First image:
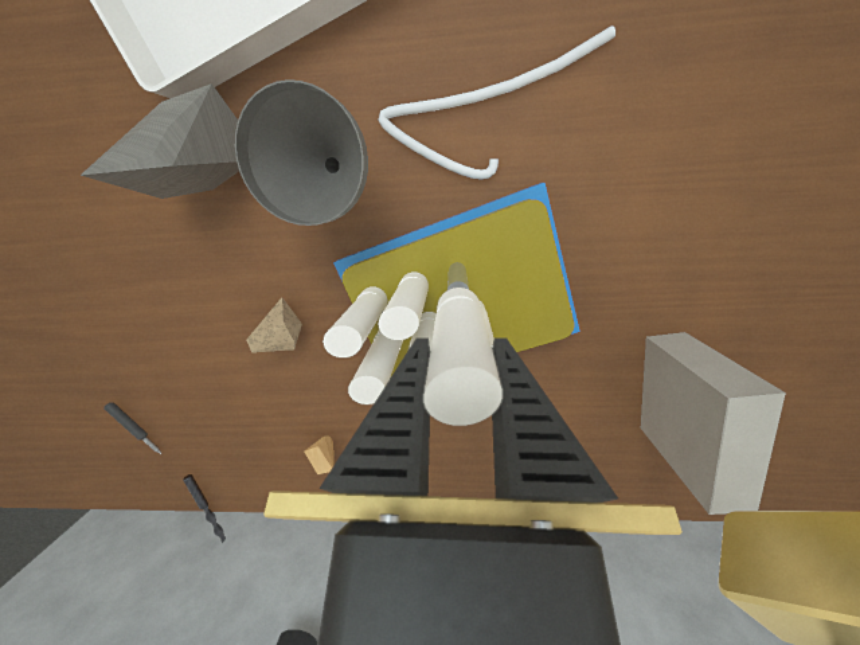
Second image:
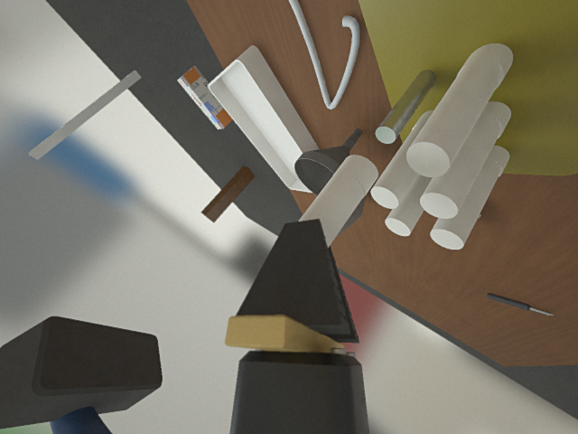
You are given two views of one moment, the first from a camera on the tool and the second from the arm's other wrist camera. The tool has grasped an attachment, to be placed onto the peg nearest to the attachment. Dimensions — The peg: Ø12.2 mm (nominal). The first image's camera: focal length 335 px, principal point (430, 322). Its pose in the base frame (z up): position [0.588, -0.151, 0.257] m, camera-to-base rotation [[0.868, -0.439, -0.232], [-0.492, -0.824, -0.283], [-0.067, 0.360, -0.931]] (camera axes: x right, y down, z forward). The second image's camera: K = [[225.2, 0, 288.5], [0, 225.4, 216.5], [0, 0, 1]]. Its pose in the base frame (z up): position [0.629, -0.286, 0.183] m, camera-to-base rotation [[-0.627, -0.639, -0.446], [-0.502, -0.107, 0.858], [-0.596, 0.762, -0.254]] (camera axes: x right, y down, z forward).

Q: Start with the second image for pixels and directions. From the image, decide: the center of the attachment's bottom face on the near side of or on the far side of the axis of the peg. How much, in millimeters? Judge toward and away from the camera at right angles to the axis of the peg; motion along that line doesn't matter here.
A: 0 mm

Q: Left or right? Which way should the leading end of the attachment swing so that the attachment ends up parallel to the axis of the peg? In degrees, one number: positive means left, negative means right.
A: 0

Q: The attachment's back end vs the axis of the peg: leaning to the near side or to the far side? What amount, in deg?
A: 0°
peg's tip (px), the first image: (458, 292)
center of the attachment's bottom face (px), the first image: (458, 308)
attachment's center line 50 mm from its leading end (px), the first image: (460, 356)
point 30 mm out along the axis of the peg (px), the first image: (458, 310)
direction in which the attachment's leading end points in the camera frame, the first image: [0.07, -0.36, 0.93]
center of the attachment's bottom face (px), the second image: (361, 168)
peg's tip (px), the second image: (385, 135)
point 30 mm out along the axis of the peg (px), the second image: (358, 172)
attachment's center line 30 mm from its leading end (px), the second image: (331, 209)
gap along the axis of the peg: 27 mm
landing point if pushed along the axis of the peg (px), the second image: (385, 135)
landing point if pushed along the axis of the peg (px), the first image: (458, 292)

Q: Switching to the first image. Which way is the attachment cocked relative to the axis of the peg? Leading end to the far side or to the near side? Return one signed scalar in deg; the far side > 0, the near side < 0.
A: 0
